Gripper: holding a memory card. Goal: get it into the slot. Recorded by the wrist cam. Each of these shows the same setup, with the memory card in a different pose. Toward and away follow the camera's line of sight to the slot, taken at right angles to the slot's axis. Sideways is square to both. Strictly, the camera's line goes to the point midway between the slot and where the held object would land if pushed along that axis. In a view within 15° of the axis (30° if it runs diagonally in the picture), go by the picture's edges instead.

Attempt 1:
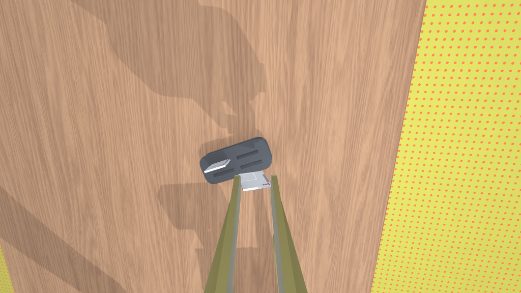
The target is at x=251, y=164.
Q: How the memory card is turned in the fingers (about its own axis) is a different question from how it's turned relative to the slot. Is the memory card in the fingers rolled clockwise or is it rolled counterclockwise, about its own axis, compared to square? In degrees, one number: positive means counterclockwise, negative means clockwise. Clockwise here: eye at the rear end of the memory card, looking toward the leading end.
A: 3

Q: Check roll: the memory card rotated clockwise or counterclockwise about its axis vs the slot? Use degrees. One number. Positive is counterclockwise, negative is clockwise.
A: -17

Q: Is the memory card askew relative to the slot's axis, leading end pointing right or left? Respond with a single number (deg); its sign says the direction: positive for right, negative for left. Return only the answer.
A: -19

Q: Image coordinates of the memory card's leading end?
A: x=250, y=173

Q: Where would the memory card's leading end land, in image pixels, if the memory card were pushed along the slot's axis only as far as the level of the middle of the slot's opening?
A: x=254, y=163

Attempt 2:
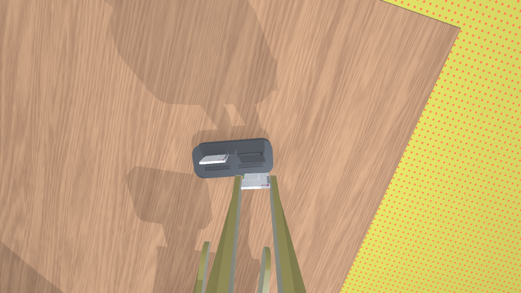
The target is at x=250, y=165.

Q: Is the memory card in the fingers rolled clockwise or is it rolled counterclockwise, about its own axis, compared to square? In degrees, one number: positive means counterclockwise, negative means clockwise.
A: 3

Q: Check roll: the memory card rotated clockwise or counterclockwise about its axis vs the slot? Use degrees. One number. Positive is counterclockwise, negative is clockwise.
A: -2

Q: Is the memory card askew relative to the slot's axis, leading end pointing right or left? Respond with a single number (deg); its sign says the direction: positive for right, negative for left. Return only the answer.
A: 1

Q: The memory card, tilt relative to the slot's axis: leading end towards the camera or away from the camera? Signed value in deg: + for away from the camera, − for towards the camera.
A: 0

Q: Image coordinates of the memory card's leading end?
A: x=256, y=174

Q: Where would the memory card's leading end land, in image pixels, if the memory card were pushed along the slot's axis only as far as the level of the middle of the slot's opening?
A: x=256, y=170
